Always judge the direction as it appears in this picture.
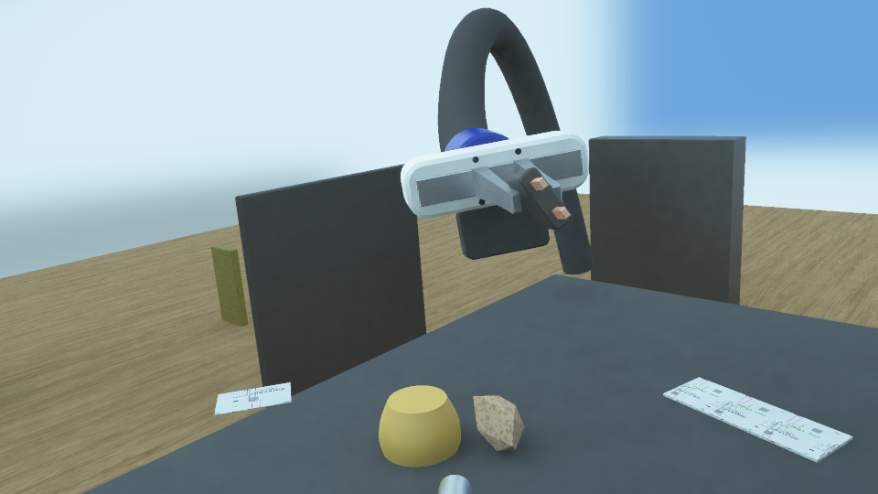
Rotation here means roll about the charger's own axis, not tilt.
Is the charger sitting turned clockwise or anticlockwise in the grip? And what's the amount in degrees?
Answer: anticlockwise, 27 degrees
